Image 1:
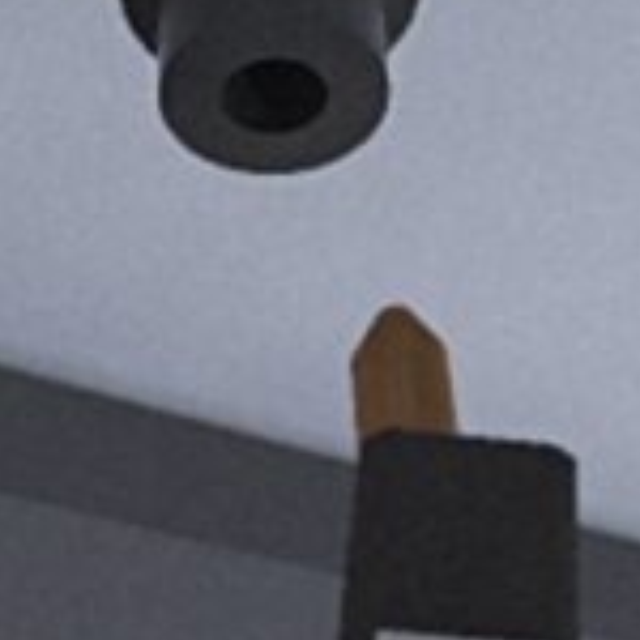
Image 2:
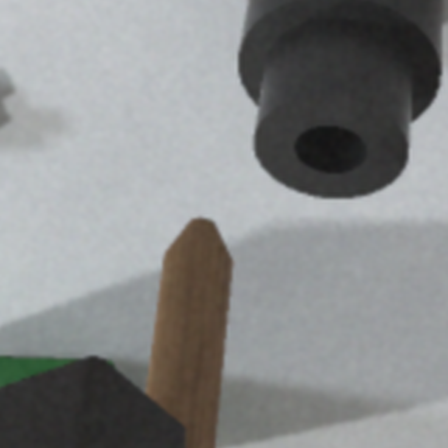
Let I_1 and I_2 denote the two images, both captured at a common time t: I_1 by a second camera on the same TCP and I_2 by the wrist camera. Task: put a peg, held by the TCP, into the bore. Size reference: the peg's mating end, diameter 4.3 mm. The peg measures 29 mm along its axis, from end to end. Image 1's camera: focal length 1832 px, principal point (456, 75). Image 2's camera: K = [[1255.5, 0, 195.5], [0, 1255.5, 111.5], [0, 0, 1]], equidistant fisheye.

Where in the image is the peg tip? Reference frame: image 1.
(394, 318)
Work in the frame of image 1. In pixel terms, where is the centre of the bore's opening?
(274, 96)
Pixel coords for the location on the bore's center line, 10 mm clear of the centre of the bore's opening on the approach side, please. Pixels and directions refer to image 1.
(280, 268)
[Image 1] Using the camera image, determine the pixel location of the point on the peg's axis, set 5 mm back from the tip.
(404, 405)
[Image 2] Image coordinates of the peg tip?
(202, 225)
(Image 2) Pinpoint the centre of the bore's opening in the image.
(330, 150)
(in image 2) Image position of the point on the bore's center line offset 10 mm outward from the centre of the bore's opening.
(316, 272)
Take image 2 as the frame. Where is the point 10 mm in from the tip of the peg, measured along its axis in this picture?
(185, 371)
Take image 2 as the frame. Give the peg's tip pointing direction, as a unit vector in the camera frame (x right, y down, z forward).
[0.10, -0.79, 0.60]
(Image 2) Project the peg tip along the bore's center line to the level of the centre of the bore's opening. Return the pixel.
(221, 123)
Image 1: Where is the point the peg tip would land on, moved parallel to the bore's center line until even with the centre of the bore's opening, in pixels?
(382, 176)
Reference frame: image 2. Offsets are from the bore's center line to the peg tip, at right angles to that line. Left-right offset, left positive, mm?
7.4 mm
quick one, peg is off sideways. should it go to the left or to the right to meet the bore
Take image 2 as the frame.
to the right
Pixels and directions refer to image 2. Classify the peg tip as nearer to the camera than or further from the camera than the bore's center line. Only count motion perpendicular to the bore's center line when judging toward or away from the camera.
nearer
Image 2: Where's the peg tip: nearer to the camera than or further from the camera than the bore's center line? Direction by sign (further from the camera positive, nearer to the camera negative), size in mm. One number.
-1.1
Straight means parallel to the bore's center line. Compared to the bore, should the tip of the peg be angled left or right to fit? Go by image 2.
Right.
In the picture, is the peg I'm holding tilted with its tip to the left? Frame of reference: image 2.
Yes
